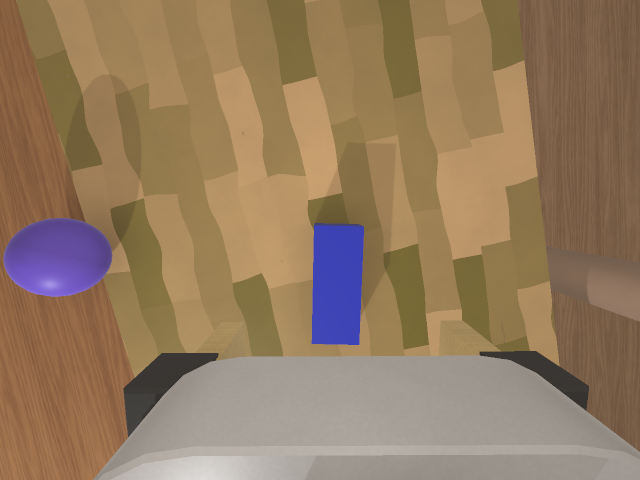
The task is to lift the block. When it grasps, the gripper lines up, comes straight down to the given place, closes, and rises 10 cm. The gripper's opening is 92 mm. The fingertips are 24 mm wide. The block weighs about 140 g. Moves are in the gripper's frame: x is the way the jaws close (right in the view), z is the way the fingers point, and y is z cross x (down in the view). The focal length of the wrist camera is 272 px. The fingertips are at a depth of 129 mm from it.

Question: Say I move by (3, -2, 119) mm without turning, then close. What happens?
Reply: It's held firmly, and lifts cleanly.

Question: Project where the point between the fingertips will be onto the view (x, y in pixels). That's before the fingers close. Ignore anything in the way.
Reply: (335, 277)

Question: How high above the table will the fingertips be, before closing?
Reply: 22 mm
